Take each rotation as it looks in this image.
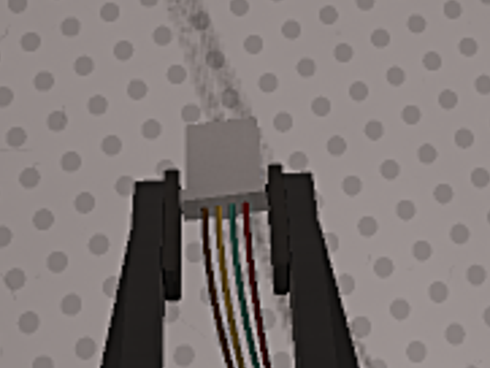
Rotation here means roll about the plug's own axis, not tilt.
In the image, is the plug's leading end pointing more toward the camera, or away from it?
away
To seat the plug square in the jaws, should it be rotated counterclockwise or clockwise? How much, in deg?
7 deg clockwise
